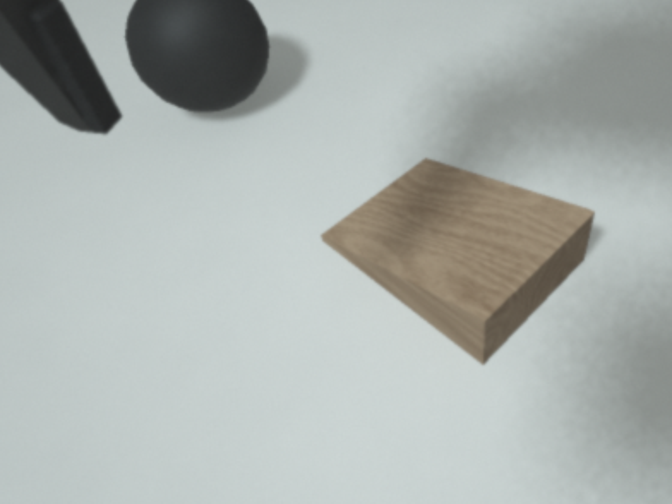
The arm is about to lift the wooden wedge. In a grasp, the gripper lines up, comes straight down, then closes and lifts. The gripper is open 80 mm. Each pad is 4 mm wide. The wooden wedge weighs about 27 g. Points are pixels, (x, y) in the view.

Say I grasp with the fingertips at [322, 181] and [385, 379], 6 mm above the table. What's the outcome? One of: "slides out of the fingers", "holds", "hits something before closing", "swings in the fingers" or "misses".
slides out of the fingers
